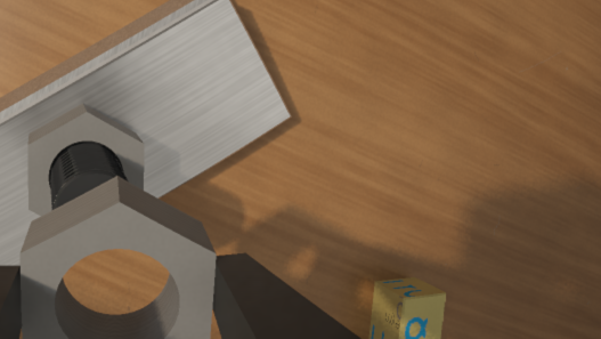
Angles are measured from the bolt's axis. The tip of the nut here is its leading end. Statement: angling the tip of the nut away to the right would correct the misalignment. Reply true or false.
false

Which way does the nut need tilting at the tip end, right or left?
Left

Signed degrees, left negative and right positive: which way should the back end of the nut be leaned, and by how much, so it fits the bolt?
+5°

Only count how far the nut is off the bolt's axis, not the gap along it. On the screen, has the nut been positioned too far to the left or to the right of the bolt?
It has been positioned too far to the right.

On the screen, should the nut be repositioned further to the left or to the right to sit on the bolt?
It should be repositioned further to the left.

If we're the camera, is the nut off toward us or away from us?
away from us

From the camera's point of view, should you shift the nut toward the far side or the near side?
The near side

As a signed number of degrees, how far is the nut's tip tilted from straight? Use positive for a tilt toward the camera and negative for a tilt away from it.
-2°

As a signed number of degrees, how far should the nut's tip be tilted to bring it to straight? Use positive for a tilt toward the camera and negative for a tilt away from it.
+2°

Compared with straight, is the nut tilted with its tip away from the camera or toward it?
It's tilted with its tip away from the camera.
